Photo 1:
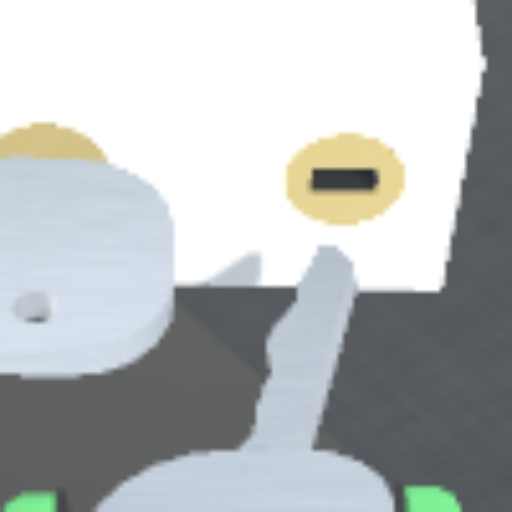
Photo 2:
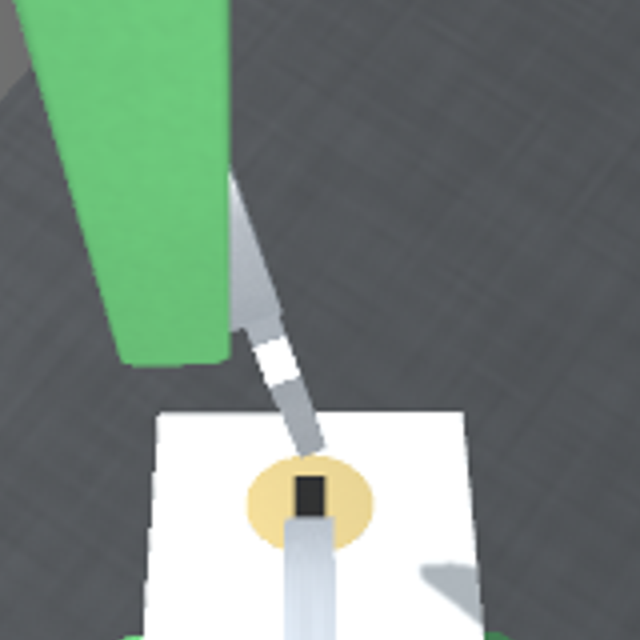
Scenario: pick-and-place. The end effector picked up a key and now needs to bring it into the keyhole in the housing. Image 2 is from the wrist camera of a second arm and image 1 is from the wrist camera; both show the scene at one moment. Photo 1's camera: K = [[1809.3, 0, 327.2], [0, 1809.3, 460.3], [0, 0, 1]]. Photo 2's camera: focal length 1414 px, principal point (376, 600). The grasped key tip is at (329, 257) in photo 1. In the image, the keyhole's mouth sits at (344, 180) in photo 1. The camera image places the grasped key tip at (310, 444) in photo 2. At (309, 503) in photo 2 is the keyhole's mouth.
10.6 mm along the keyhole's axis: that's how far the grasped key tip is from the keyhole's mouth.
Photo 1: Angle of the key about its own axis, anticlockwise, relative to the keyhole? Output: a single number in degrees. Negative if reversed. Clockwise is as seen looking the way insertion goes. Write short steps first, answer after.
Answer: Across its tip, its midline runs from (320, 257) to (339, 256)
Matched to the keyhole, that would run from (319, 255) to (339, 258)
So it's rolled about 15° anticlockwise
Final answer: +15
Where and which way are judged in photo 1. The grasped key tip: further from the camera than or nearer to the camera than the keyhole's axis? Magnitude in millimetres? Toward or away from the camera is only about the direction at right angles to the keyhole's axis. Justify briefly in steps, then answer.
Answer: Photo 1: tip at (329, 257), keyhole at (344, 180)
Photo 2: tip at (310, 444), keyhole at (309, 503)
Let g be the gap along the axis, d the offset away from photo 1's camera, and s the offset to the right in photo 1
s ≈ -2.0 mm
In photo 1 it looks 7.1 mm out along the axis: 0.68 g + 0.74 d + 0.01 s = 7.1
In photo 2 it looks 0.1 mm across the axis (right is positive): 0.99 d - 0.14 s = 0.1
Solving: g = 10.7 mm, d = -0.2 mm
Final answer: nearer, 0.2 mm
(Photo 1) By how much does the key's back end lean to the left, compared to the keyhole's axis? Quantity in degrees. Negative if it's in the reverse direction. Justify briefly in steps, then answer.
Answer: Tip at (329, 257)
30 mm back along its center line: (267, 455)
If it were straight, that would be at (346, 508)
The difference has a component of 73.3 px to the left
At about 11.96 px/mm, that's 73.3 / 11.96 = 6.1 mm
Its back end leans asin(6.1 / 30) = 12° that way, so its tip points to the right
Final answer: +12
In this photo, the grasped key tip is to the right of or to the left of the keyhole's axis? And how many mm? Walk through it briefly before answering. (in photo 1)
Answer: Tip at (329, 257), keyhole at (344, 180)
Gap along the axis ≈ 10.6 mm
Pushed straight in, it lands at (324, 180)
Its miss has a component of 20.0 px to the left
Scale that way ≈ 10.13 px/mm
Offset = 20.0 / 10.13 = 2.0 mm
Final answer: left, 2.0 mm
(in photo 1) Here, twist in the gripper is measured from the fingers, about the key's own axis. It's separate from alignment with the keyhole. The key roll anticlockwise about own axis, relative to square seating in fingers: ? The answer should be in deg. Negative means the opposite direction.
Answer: +11
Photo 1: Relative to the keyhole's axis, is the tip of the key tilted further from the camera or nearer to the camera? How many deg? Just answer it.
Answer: further, 12°
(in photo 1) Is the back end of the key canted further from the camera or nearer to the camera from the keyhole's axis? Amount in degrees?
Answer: nearer, 12°
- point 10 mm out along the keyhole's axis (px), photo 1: (349, 251)
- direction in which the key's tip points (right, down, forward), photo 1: [0.17, -0.63, 0.76]
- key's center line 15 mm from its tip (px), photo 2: (275, 355)
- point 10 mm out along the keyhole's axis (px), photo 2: (308, 432)
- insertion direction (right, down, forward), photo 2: [-0.03, 0.58, 0.82]
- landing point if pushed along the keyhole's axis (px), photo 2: (311, 520)
